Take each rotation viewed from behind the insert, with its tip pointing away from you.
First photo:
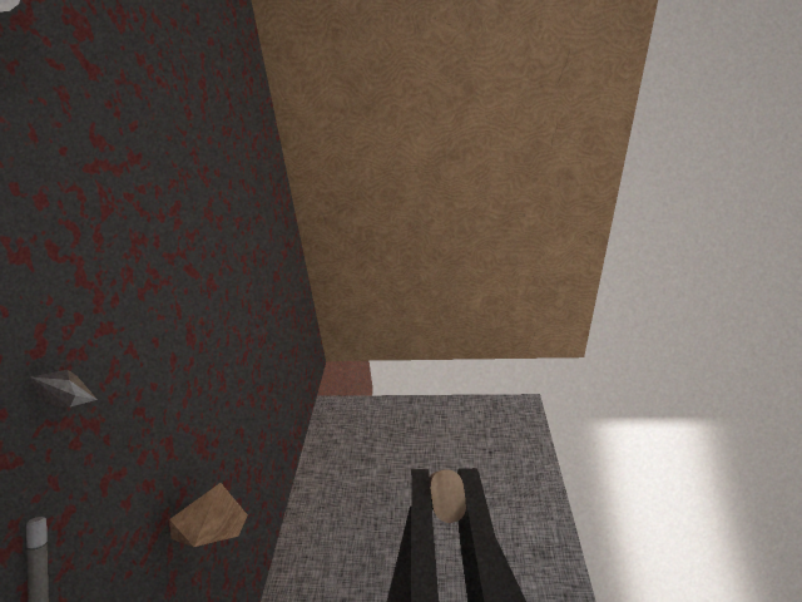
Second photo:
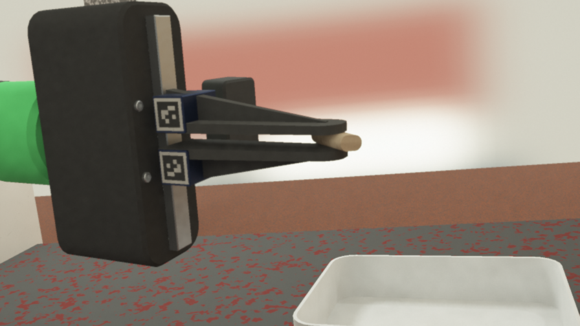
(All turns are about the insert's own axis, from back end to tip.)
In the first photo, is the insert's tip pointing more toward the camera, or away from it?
away
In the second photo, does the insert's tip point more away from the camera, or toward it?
toward
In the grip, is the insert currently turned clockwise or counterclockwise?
counterclockwise
